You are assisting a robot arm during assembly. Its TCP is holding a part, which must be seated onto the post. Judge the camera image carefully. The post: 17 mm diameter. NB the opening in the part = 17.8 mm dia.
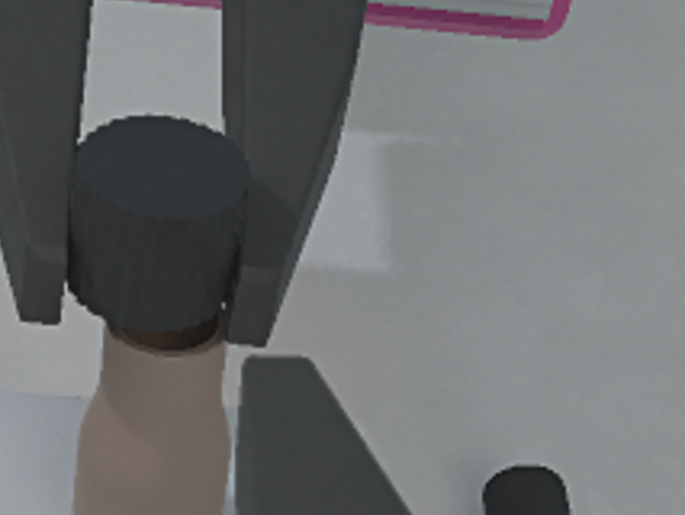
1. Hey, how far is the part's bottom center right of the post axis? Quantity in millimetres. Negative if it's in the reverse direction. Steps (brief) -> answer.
Bottom at (146, 277), post at (167, 317)
Gap along the axis ≈ 6.6 mm
Pushed straight on, it lands at (143, 315)
Its miss has a component of 24.5 px left
Scale that way ≈ 7.4 px/mm
Offset = 24.5 / 7.4 = 3.3 mm
Answer: -3.3

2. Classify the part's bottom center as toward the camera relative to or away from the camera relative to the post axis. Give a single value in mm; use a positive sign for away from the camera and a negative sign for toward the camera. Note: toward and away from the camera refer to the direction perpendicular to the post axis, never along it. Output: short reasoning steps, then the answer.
Bottom at (146, 277), post at (167, 317)
Gap along the axis ≈ 6.6 mm
Pushed straight on, it lands at (143, 315)
Its miss has a component of 0.0 px away from the camera
Scale that way ≈ 4.67 px/mm
Offset = 0.0 / 4.67 = 0.0 mm
Answer: 0.0

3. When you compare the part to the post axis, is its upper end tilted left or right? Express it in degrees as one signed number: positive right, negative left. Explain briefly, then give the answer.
Bottom at (146, 277)
10 mm back along its center line: (155, 217)
If it were straight, that would be at (152, 216)
The difference has a component of 3.4 px right
At about 7.71 px/mm, that's 3.4 / 7.71 = 0.4 mm
Its upper end leans asin(0.4 / 10) = 2° that way, so its bottom points left
Answer: 2

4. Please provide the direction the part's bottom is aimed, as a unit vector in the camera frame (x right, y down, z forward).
[-0.06, 0.75, 0.66]

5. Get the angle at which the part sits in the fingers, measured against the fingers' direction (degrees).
90

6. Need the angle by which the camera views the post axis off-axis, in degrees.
51

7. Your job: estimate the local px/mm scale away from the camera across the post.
4.7

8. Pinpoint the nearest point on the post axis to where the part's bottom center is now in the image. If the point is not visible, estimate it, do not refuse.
(171, 279)
